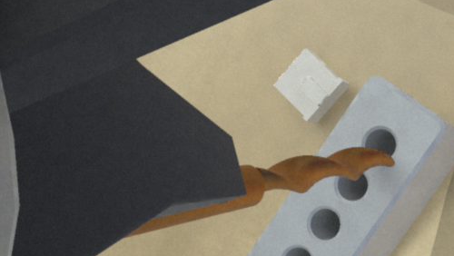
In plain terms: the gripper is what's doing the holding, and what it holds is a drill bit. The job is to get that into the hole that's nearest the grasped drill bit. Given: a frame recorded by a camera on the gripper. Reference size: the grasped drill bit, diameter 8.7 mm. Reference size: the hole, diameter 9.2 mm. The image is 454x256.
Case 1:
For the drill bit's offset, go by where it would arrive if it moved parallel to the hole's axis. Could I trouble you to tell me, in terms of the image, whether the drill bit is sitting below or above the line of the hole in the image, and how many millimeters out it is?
Below, 3 mm
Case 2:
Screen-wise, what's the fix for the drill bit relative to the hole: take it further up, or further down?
Take it further up on the screen.
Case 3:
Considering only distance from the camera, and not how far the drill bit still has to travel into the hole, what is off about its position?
It is too close to the camera
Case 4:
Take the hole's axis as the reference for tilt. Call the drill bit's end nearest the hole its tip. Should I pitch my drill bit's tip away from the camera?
Yes.
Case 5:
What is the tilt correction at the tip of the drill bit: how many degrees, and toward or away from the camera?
12.8° away from the camera
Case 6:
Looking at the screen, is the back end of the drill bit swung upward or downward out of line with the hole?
downward
